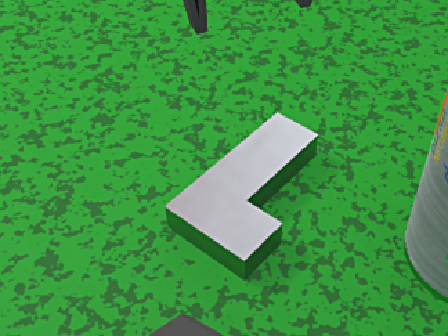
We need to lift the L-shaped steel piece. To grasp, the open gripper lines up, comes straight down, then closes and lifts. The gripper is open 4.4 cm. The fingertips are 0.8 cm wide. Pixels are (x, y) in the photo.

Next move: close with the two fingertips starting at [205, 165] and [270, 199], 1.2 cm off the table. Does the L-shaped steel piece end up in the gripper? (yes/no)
yes
